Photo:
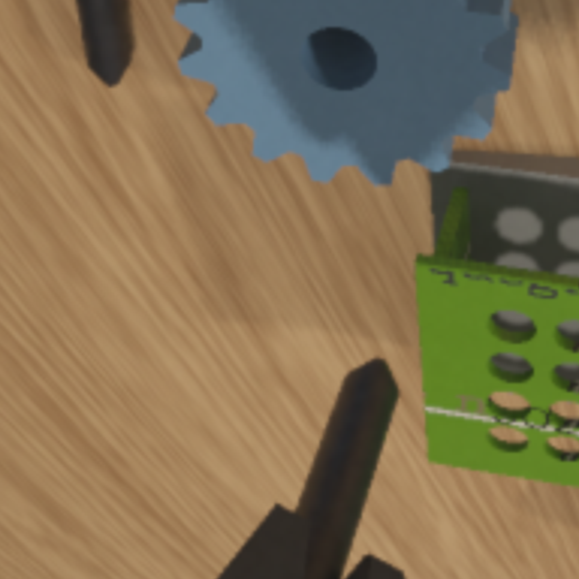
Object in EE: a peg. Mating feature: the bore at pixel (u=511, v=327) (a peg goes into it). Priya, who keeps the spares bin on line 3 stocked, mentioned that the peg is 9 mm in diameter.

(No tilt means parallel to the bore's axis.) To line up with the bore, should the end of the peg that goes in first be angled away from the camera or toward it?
toward
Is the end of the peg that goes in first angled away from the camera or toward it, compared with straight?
away
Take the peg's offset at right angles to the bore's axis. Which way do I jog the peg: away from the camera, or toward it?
away
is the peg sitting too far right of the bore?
no
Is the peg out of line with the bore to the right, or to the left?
left
